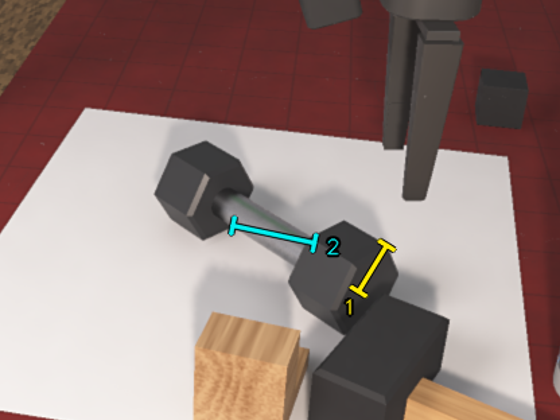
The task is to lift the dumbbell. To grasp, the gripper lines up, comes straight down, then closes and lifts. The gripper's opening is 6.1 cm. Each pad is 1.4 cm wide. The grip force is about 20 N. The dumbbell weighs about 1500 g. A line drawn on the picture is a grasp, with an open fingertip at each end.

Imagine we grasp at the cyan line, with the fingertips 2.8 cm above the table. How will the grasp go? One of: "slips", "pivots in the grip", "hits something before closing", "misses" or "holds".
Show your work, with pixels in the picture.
Open fingertips: (232, 225) and (314, 243)
Way in: a finger hits the dumbbell at (235, 210).
Answer: hits something before closing
